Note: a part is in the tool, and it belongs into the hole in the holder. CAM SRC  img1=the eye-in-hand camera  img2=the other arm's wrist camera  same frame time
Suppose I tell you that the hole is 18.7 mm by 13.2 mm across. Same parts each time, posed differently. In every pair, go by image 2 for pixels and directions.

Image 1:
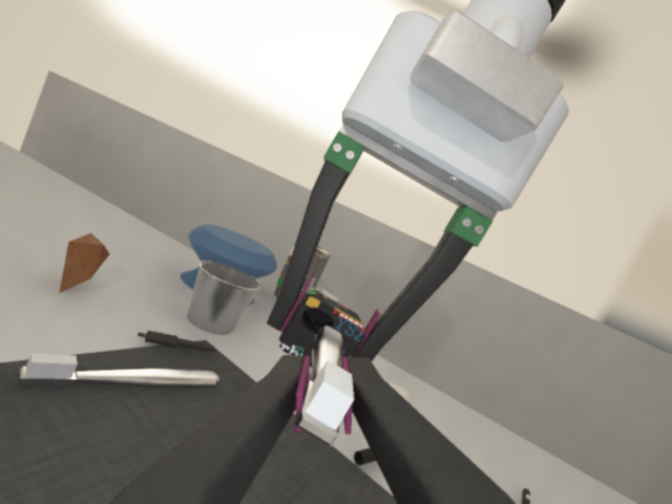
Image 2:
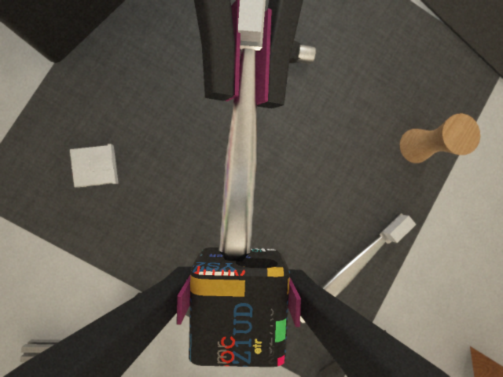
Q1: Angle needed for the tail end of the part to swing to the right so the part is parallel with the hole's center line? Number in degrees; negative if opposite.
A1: -2.1
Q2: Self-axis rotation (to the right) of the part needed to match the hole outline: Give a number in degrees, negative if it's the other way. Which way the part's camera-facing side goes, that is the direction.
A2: 0.7
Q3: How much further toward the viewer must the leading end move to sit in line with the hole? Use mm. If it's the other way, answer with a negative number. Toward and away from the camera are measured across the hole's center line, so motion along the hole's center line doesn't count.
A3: 2.8
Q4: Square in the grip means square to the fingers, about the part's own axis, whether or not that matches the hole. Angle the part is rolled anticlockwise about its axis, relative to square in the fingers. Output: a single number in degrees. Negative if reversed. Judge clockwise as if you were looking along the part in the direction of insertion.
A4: -28.2
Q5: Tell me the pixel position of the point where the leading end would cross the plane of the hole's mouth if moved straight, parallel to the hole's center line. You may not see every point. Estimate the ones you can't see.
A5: [234, 259]
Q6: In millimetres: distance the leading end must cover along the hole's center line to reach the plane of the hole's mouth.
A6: 0.3 mm

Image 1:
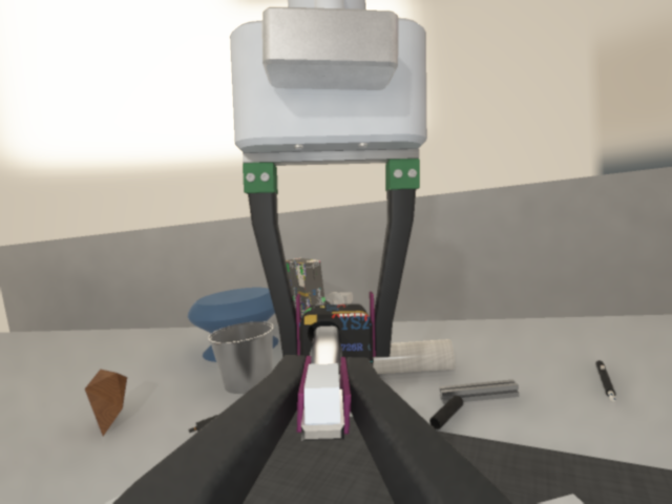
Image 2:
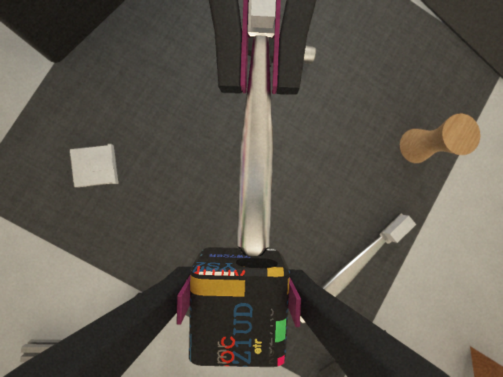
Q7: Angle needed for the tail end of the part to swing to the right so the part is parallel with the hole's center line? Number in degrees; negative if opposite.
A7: 0.0
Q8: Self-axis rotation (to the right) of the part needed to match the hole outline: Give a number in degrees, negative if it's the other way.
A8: 0.0
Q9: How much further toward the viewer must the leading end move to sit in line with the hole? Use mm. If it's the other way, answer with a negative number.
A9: -1.1
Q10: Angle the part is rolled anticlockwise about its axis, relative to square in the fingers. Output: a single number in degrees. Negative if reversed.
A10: 4.0
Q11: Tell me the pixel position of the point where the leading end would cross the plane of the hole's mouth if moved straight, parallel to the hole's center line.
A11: [252, 263]
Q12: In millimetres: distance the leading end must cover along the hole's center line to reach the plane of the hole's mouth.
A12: 4.0 mm

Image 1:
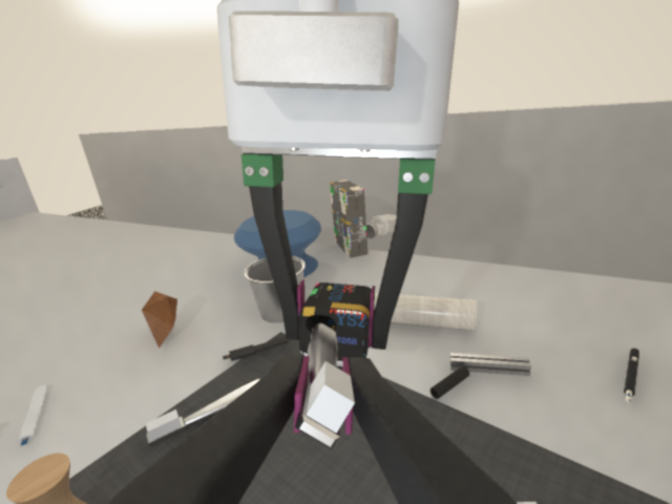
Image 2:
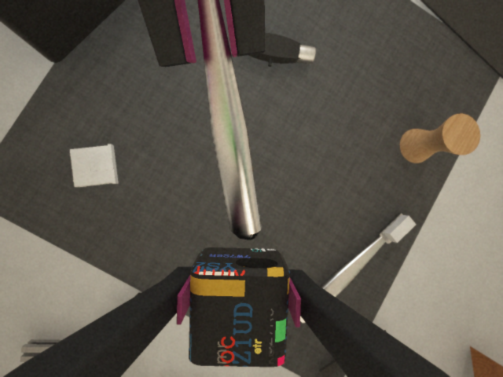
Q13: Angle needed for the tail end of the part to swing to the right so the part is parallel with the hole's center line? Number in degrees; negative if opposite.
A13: 9.5
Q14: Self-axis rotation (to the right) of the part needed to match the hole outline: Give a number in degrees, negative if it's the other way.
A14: 28.8
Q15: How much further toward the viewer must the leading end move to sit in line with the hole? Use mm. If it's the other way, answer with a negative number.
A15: -2.8
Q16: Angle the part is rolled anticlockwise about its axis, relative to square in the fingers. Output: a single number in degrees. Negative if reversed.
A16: -28.8
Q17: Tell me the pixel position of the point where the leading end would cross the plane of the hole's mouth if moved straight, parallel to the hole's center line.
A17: [245, 264]
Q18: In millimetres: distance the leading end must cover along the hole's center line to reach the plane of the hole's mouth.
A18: 12.4 mm

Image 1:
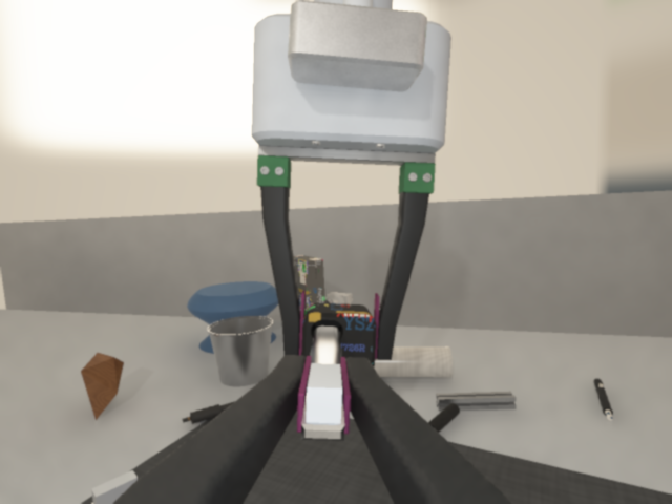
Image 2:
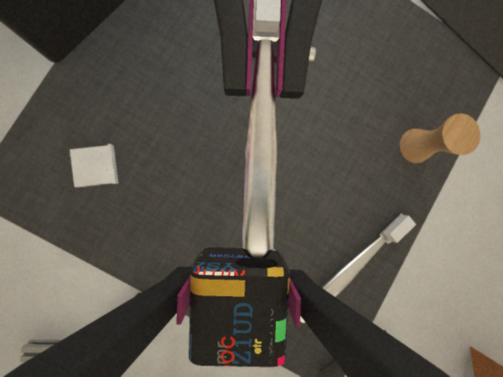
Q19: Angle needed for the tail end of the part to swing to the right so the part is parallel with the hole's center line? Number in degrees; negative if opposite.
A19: 0.0
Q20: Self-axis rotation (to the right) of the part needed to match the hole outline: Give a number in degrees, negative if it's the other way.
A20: 0.0
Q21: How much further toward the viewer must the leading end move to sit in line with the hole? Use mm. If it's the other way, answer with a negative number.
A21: 0.0
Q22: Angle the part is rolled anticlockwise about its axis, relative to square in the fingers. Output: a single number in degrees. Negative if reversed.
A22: 0.0
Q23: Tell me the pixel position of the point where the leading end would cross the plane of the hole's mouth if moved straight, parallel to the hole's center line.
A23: [256, 262]
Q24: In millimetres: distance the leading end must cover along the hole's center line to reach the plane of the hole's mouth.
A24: 3.0 mm

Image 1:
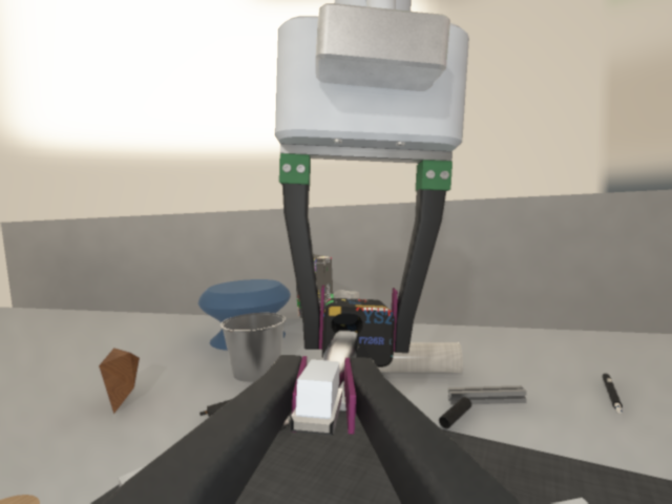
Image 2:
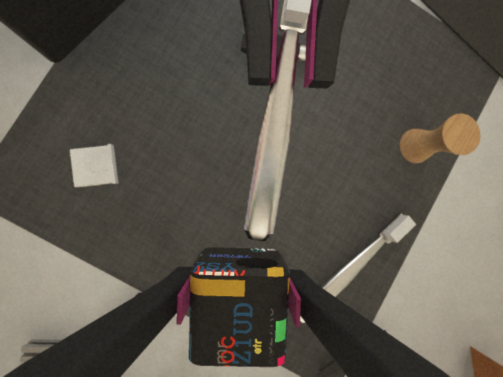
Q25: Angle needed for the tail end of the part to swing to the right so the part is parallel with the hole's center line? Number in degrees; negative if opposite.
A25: -7.2
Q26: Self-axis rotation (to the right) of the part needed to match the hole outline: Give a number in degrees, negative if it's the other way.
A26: 0.0
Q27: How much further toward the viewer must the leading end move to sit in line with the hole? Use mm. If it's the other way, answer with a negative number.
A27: 5.4
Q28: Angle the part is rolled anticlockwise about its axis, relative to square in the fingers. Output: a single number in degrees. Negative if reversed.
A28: -0.1
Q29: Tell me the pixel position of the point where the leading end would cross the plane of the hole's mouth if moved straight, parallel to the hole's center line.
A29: [256, 258]
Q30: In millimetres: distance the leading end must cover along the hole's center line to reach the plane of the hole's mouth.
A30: 9.3 mm
